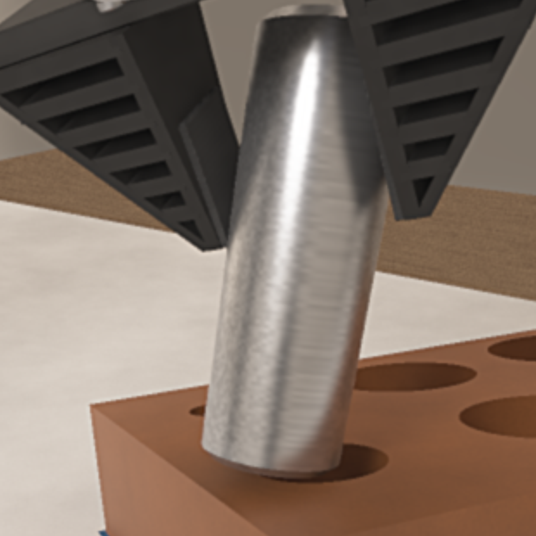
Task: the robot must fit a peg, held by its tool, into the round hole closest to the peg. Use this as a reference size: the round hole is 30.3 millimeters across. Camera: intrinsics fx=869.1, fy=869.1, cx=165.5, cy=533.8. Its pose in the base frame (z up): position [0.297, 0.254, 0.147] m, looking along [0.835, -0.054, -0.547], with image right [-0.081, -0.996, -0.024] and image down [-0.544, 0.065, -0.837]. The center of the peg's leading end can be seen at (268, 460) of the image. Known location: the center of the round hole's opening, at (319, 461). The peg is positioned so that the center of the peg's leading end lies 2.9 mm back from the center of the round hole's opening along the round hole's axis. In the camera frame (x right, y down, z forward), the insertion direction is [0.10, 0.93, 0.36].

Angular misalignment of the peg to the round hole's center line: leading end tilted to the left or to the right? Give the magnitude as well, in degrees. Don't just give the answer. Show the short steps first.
Leading end at (268, 460)
50 mm back along its center line: (307, 216)
If it were straight, that would be at (254, 216)
The difference has a component of 52.6 px to the right
At about 5.14 px/mm, that's 52.6 / 5.14 = 10.2 mm
Its back end leans asin(10.2 / 50) = 12° that way, so its leading end points to the left
Answer: left, 12°

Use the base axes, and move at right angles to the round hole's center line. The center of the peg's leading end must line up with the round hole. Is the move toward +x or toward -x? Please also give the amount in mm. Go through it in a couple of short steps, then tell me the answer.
Move to the right ≈ 11.0 mm, along [-0.18, -0.98, 0.10]
Move away from the viewer ≈ 6.5 mm, along [0.96, -0.20, -0.20]
x: 11.0 × -0.18 + 6.5 × 0.96 = 4.3 mm
Answer: +x, 4.3 mm

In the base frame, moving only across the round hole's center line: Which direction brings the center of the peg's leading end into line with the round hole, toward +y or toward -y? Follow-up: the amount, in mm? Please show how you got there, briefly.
Move to the right ≈ 11.0 mm, along [-0.18, -0.98, 0.10]
Move away from the viewer ≈ 6.5 mm, along [0.96, -0.20, -0.20]
y: 11.0 × -0.98 + 6.5 × -0.2 = -12.1 mm
Answer: -y, 12.1 mm

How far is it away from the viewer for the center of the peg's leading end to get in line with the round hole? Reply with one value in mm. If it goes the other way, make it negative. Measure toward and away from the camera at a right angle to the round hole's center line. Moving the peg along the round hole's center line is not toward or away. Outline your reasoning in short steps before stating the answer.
Leading end at (268, 460), round hole at (319, 461)
Gap along the axis ≈ 2.9 mm
Pushed straight in, it lands at (269, 473)
Its miss has a component of 8.7 px toward the viewer
Scale that way ≈ 1.36 px/mm
Offset = 8.7 / 1.36 = 6.4 mm
Answer: 6.4

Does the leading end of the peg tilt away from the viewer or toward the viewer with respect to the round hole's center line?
toward

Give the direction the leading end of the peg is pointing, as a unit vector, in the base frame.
[-0.22, 0.15, -0.96]

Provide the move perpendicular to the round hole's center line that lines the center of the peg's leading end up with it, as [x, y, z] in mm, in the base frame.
[4.2, -12.0, -0.2]

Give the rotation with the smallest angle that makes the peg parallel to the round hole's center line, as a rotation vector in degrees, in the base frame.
[-12, -1, 3]
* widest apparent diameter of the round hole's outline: 137 px
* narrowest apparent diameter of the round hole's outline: 40 px
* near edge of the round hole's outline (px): (322, 482)
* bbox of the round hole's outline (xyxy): [251, 442, 388, 483]
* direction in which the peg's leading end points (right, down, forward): [-0.11, 0.94, 0.34]
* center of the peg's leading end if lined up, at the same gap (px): (318, 449)
